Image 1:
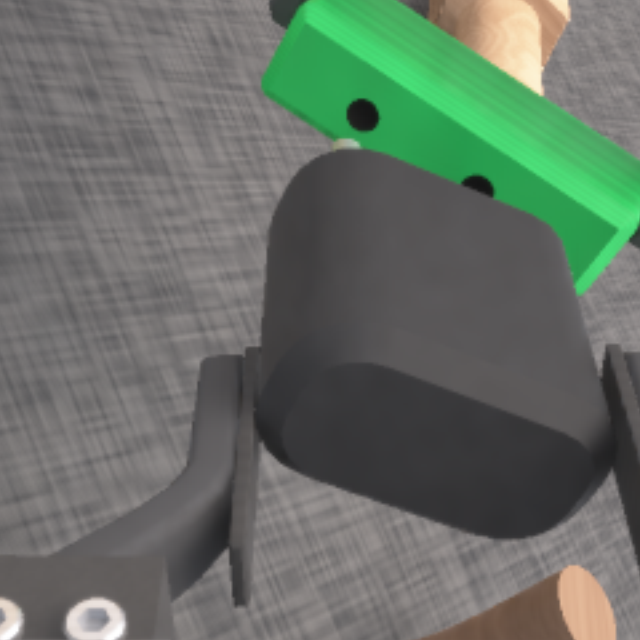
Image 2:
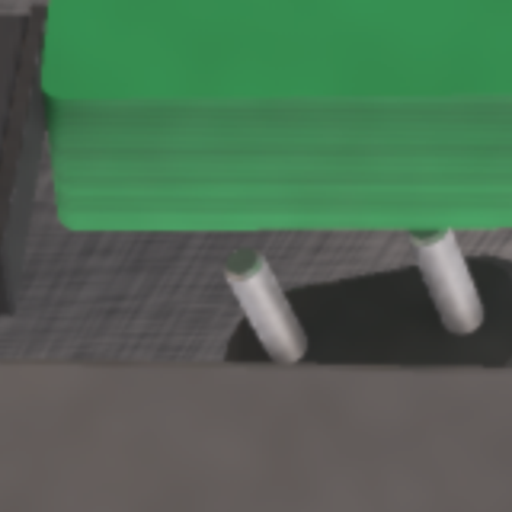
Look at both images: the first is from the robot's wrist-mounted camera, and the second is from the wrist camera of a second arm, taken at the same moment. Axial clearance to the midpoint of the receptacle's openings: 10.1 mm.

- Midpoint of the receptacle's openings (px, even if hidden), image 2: [324, 168]
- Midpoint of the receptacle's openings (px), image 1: [419, 153]
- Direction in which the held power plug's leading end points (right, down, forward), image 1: [0.04, -0.61, 0.79]
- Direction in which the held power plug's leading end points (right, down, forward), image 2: [-0.37, -0.71, -0.60]

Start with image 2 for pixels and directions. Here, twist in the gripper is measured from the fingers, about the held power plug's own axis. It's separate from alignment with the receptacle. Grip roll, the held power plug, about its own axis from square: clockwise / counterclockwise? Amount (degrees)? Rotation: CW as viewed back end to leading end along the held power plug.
Clockwise, 26°

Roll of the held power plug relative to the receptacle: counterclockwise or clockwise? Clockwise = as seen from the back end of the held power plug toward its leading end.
Counterclockwise
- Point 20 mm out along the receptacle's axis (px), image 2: [316, 293]
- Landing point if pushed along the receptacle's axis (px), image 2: [336, 177]
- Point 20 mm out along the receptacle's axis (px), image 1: [378, 209]
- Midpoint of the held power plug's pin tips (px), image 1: [410, 178]
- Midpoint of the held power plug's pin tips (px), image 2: [331, 243]
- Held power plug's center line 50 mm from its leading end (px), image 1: [435, 426]
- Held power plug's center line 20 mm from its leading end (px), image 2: [387, 359]

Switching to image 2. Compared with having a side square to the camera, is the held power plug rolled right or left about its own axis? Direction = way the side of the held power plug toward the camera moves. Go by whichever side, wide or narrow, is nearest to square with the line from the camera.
Left

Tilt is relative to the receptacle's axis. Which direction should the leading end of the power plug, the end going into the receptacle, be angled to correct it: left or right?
right

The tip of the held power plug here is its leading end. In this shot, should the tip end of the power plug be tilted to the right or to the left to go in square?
It should be tilted to the right.

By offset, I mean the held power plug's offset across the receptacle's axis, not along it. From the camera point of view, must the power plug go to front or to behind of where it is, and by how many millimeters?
To behind, 1.0 mm

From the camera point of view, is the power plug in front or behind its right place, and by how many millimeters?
In front, 1.0 mm
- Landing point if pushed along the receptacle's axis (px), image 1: [430, 151]

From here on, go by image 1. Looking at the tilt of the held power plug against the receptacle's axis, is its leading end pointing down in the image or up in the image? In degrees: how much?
Up, 6°

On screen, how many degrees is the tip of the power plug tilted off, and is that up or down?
6°, up
